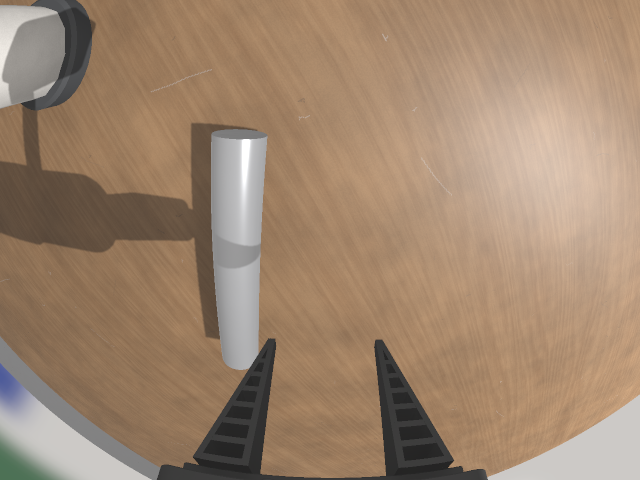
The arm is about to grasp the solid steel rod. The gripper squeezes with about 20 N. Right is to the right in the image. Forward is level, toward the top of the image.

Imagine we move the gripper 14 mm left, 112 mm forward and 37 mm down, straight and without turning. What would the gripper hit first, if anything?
Nothing

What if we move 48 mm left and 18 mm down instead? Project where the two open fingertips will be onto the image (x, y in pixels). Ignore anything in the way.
[198, 312] and [282, 317]

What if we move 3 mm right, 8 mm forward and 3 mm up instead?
[279, 334] and [382, 335]

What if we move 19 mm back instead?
[279, 366] and [370, 367]

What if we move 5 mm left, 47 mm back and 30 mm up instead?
[268, 436] and [359, 438]

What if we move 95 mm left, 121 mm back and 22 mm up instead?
[171, 450] and [229, 461]

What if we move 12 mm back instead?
[277, 358] and [372, 359]

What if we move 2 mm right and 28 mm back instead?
[283, 375] and [372, 376]

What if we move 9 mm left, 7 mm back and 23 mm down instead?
[265, 319] and [352, 321]
